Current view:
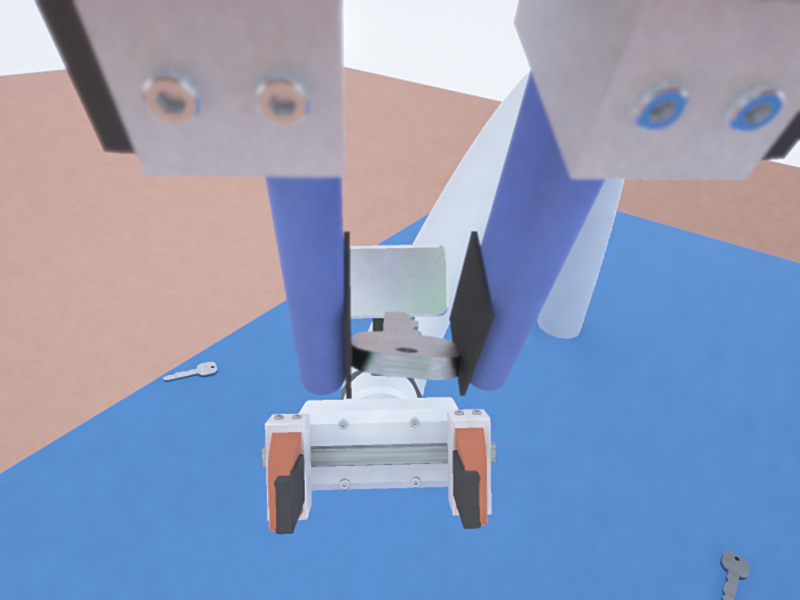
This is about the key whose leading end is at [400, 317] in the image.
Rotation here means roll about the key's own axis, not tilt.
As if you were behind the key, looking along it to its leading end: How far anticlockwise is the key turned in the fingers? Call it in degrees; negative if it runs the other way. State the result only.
-5.5
